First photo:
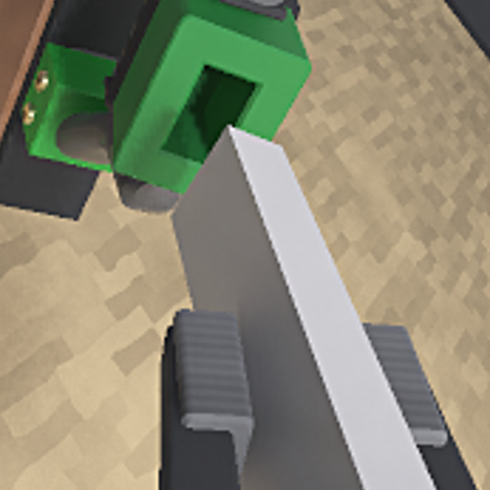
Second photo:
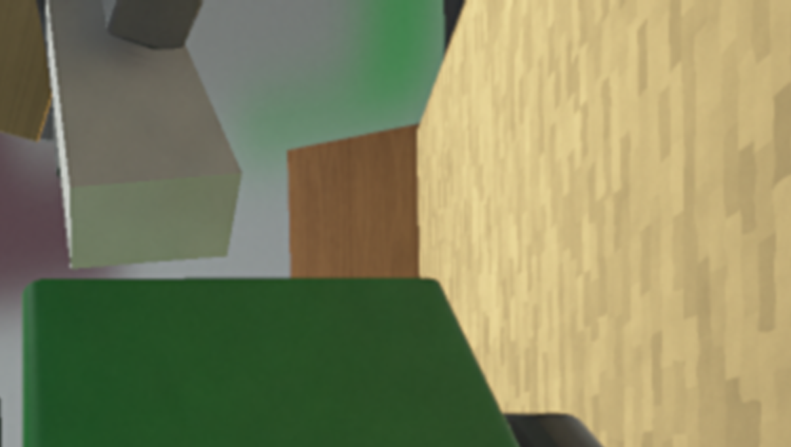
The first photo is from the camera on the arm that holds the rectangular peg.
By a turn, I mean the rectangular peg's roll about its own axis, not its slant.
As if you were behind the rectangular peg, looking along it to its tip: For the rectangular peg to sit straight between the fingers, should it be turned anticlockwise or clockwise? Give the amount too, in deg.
20.7° anticlockwise
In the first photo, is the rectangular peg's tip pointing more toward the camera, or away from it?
Away
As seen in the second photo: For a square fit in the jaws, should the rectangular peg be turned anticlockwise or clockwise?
Clockwise
